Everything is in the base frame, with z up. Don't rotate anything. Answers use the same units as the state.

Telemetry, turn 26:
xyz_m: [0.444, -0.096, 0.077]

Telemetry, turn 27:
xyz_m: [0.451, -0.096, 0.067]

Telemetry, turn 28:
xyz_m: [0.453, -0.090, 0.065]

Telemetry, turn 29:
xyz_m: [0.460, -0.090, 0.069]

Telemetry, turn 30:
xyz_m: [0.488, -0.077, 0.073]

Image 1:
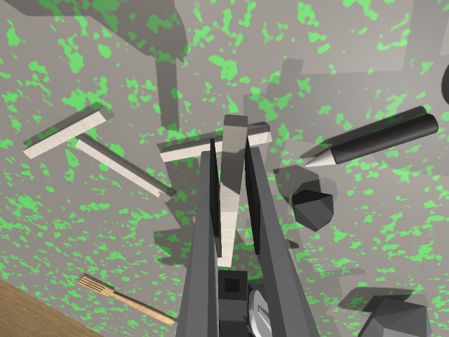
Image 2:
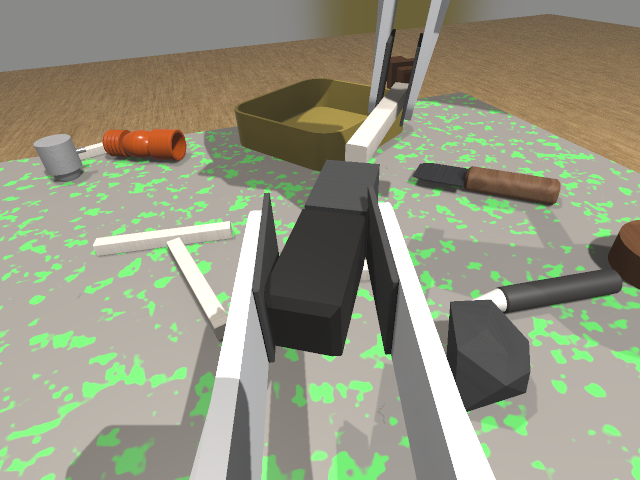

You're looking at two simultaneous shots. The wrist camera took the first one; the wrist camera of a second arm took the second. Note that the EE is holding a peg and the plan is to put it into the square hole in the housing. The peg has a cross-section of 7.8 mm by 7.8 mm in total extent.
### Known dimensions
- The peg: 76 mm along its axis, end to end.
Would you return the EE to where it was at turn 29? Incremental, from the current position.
[-0.028, -0.013, -0.004]

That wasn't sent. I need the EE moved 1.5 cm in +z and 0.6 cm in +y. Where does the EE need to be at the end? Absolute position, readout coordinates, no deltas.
[0.488, -0.071, 0.088]
